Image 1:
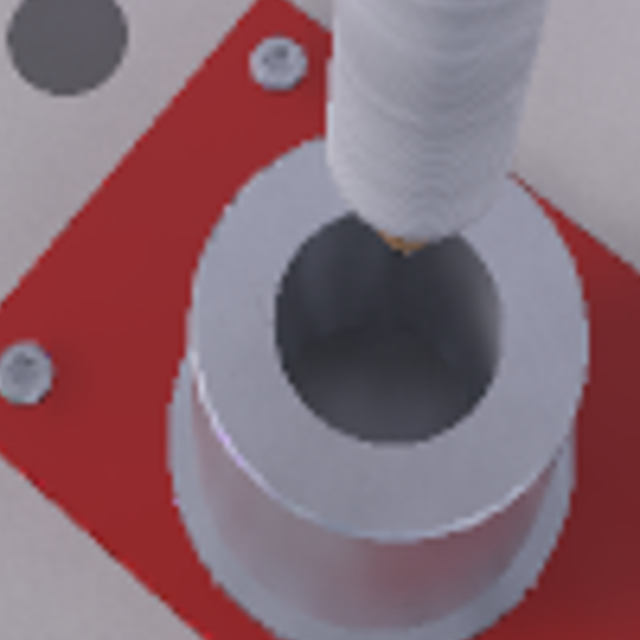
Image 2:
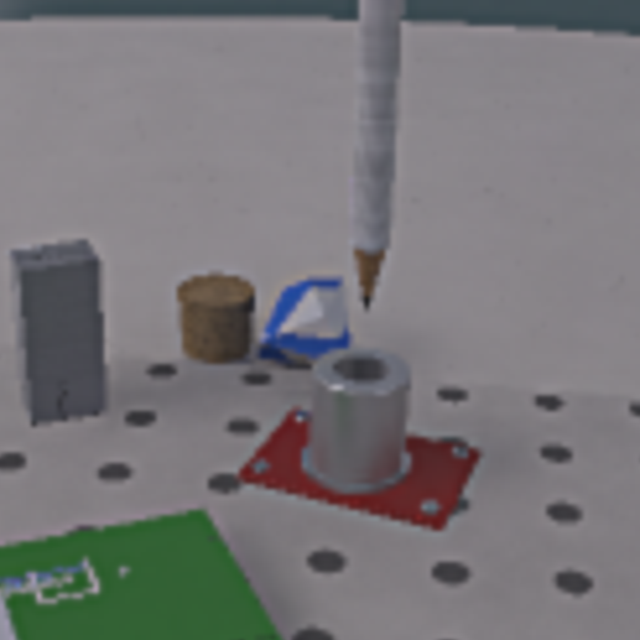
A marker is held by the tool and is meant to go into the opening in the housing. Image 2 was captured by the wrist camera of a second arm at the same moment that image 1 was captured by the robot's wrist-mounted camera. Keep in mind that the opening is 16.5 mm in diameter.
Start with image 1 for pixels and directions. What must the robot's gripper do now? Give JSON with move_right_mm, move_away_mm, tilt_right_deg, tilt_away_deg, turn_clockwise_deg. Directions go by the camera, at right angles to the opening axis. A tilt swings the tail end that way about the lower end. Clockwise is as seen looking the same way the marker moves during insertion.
{"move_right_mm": -0.1, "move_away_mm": 0.7, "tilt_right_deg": 0, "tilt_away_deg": 0, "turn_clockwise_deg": 0}
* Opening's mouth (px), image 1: [388, 323]
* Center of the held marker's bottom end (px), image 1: [402, 248]
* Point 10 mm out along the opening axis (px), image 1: [395, 280]
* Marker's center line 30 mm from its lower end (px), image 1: [427, 82]
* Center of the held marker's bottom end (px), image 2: [366, 309]
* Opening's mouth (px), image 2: [361, 368]
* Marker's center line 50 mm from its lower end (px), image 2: [375, 136]
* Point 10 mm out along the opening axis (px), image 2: [363, 337]
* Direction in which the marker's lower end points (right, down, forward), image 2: [0.01, 0.88, 0.48]
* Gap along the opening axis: 19.1 mm
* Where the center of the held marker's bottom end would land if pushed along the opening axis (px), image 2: [362, 369]
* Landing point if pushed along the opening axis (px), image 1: [388, 334]

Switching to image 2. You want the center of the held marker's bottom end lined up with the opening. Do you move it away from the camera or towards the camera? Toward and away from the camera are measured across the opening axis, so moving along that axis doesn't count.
Away
